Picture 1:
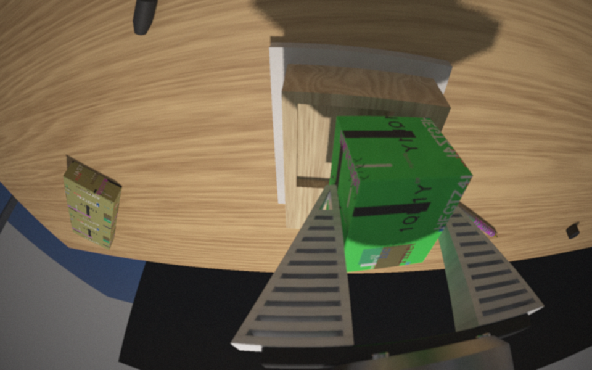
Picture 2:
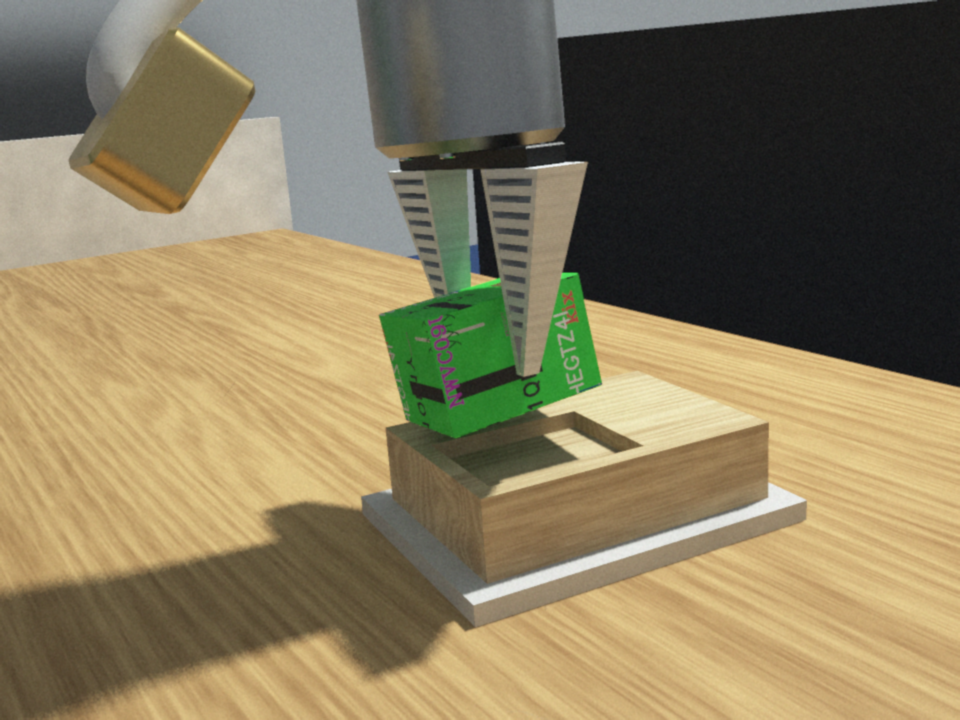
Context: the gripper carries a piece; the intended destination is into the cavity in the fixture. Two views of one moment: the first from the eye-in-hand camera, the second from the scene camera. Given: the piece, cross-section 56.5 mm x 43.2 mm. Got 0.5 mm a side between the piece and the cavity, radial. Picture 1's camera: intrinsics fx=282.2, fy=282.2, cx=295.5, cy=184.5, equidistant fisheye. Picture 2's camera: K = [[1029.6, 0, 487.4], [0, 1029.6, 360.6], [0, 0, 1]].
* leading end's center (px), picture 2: [502, 403]
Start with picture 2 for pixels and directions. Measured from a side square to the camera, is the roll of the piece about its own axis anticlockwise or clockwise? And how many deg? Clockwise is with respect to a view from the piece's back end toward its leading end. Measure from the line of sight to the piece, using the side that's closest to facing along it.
anticlockwise, 24 degrees
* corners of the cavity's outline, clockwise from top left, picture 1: [297, 103], [394, 111], [370, 191], [296, 186]
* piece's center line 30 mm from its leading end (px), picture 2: [482, 320]
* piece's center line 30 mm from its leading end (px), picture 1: [393, 214]
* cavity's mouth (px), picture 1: [339, 153]
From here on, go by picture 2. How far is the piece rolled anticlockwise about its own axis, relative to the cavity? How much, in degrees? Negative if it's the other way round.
0
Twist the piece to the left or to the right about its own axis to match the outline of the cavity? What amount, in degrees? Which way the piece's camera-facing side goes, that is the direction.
0 degrees
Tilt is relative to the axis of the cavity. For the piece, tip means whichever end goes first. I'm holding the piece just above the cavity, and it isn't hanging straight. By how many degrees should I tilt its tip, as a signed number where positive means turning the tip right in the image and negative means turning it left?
-9°
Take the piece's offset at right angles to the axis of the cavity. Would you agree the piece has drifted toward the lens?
No
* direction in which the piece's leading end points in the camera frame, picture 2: [0.23, 0.95, 0.19]
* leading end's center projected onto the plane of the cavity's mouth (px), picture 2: [504, 434]
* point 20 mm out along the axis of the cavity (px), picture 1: [341, 183]
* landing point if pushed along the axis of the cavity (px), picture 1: [371, 150]
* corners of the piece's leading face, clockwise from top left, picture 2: [407, 420], [541, 374], [600, 385], [455, 438]
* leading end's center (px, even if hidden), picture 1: [374, 166]
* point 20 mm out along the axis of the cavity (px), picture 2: [532, 389]
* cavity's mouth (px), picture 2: [535, 445]
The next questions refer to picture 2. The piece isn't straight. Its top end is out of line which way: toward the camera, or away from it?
away
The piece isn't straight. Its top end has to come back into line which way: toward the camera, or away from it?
toward
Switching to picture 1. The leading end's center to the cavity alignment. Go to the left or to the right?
left
